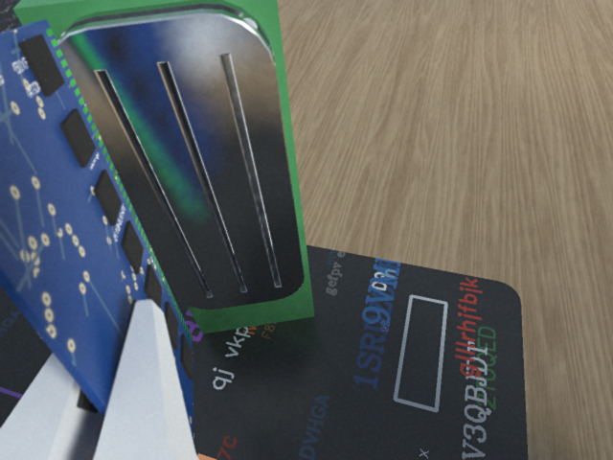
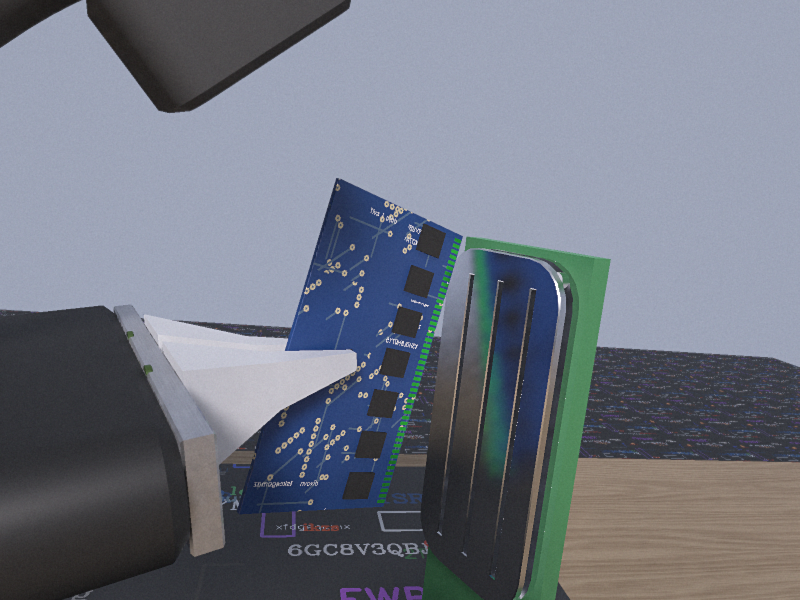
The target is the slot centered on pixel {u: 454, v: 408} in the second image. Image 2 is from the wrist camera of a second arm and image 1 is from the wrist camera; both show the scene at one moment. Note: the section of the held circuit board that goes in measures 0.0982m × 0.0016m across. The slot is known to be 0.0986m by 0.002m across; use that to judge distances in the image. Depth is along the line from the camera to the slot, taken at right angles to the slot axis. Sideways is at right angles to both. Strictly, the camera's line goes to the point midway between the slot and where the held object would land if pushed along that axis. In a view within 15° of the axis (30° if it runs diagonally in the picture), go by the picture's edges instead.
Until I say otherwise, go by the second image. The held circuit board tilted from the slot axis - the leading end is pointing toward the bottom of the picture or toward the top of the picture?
down
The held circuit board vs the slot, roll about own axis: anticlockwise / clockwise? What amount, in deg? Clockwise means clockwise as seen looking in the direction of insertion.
anticlockwise, 1 degree
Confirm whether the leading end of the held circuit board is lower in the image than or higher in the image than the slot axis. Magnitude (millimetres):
higher, 15 mm
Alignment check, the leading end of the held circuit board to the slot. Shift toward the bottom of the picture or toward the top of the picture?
down
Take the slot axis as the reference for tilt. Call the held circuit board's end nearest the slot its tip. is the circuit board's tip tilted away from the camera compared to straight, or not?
yes
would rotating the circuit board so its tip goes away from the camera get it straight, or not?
no
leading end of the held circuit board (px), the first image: (135, 219)
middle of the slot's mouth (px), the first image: (170, 216)
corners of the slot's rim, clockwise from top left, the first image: (100, 81), (109, 79), (210, 293), (205, 294)
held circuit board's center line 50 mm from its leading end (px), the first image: (104, 364)
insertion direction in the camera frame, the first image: [-0.13, -0.75, 0.65]
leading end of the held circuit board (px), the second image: (422, 370)
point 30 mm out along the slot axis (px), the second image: (385, 419)
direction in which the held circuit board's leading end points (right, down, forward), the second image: [0.67, 0.21, 0.71]
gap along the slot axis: 14 mm
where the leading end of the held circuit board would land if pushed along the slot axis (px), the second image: (453, 367)
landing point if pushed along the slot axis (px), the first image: (142, 184)
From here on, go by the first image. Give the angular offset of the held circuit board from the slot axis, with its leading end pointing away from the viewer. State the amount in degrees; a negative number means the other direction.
17
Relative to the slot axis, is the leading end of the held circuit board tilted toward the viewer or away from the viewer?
away
